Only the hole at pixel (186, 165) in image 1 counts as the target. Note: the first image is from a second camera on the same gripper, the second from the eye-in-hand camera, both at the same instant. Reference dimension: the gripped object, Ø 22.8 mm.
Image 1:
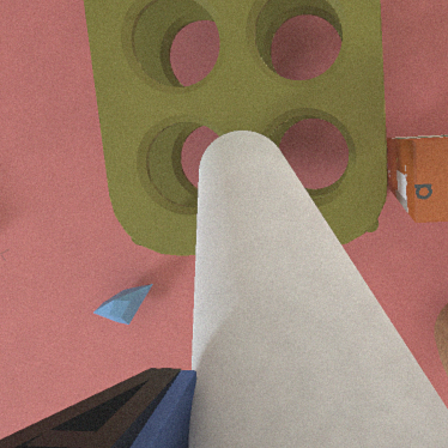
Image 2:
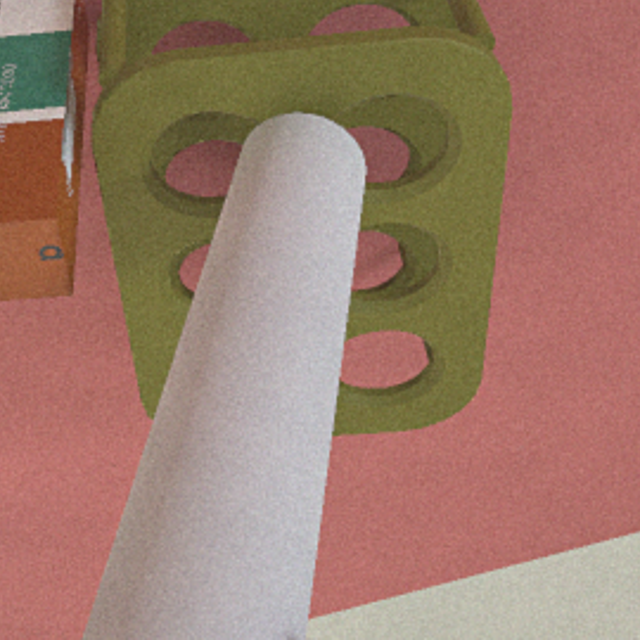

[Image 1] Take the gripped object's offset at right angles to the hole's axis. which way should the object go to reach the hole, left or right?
left

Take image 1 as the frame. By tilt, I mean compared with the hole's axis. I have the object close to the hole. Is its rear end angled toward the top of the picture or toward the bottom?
Bottom

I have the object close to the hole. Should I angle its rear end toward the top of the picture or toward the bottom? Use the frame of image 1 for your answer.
Top

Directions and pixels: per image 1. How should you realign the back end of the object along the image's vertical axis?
Tilt it up

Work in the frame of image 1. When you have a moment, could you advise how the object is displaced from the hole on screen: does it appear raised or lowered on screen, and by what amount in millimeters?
Lowered, 1.7 mm

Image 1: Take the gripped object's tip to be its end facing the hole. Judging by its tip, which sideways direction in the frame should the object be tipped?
Right

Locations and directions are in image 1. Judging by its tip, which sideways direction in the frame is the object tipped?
Left
